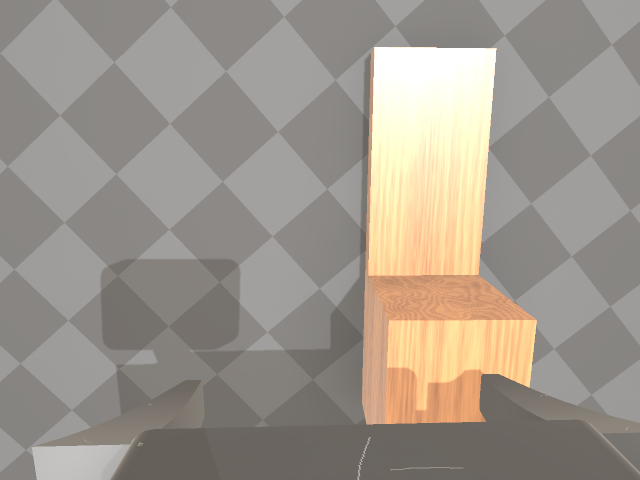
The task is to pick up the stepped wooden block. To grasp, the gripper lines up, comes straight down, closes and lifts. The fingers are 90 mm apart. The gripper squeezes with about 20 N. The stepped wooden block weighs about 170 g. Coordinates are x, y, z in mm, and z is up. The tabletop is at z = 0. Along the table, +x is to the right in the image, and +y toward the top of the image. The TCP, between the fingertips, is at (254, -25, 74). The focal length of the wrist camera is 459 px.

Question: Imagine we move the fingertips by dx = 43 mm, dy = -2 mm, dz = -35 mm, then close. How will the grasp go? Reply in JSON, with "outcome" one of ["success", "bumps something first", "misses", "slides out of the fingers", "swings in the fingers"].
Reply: {"outcome": "success"}

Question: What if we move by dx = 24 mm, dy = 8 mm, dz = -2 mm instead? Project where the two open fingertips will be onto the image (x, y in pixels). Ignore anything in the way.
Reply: (276, 370) and (551, 365)

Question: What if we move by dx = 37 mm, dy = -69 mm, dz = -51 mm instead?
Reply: (315, 471) and (508, 466)

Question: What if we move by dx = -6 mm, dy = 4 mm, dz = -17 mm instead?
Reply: (197, 361) and (448, 356)

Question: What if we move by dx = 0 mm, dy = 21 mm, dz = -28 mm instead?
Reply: (217, 304) and (456, 300)

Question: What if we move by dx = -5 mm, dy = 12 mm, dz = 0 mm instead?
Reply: (185, 363) and (466, 358)

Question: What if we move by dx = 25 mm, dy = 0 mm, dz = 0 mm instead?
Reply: (281, 396) and (556, 390)

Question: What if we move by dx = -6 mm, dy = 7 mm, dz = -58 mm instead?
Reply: (219, 312) and (421, 309)

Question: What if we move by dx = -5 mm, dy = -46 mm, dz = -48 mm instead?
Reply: (222, 433) and (423, 429)
